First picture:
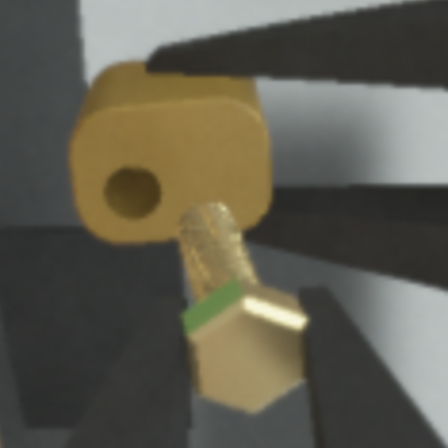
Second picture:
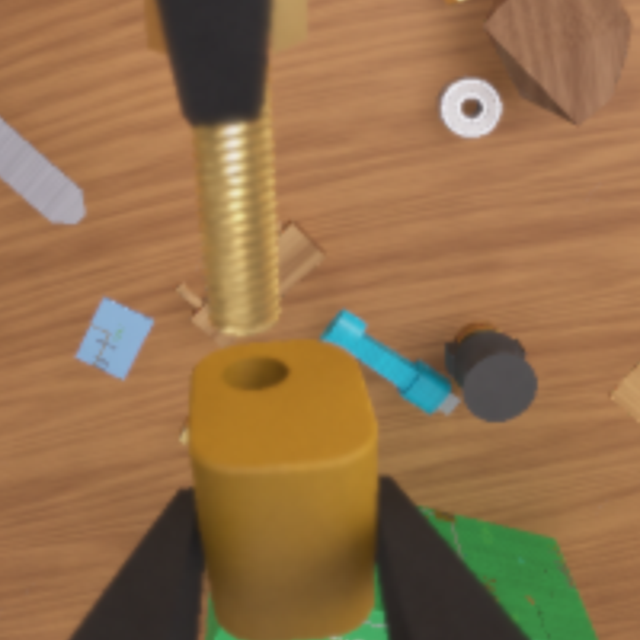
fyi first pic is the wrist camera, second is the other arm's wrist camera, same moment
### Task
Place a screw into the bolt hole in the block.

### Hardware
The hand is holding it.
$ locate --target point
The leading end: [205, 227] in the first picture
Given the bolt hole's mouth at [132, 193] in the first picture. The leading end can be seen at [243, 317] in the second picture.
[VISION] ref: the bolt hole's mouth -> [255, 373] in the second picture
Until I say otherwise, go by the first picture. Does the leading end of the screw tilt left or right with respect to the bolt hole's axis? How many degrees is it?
6° left
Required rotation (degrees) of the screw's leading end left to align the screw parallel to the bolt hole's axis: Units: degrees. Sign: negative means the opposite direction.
-6
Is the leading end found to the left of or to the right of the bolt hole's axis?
right
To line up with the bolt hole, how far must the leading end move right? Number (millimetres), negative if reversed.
-10.6
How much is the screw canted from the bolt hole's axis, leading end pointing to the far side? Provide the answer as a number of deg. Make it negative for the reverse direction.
1
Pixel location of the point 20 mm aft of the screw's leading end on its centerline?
[227, 293]
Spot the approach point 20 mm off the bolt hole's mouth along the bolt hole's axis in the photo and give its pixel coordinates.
[125, 251]
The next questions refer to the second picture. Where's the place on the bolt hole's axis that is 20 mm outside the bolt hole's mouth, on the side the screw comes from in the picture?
[244, 224]
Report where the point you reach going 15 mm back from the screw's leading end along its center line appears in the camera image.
[235, 190]
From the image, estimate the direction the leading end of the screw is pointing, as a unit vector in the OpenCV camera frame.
[0.00, 0.71, 0.71]
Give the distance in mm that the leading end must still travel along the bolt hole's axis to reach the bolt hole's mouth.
13.0 mm
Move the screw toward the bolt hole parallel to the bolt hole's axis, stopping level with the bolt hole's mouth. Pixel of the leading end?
[252, 418]
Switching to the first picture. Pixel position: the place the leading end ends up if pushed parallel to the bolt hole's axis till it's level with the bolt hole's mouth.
[204, 192]
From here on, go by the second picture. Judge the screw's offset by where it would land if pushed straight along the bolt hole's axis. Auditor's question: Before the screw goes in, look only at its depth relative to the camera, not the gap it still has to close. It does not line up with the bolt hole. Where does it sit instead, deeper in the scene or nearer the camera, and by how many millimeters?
Nearer the camera, 10.6 mm
